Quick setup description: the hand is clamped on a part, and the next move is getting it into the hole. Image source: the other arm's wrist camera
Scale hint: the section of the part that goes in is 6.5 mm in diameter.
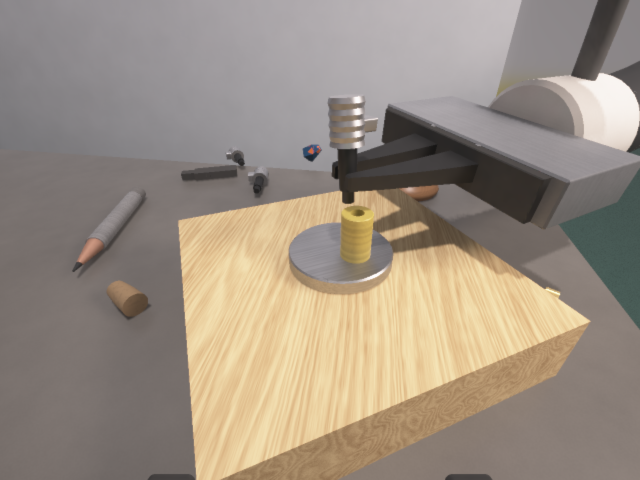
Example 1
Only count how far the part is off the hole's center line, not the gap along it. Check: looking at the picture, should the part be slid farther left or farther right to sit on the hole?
Farther right

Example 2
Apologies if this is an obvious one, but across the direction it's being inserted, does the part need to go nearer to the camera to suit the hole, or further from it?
nearer

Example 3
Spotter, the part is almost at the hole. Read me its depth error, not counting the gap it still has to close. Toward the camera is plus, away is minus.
-7.1 mm

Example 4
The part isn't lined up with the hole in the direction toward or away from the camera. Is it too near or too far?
Too far

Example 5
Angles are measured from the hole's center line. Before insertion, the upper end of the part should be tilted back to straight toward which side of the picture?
Right

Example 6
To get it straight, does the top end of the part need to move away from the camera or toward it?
Toward
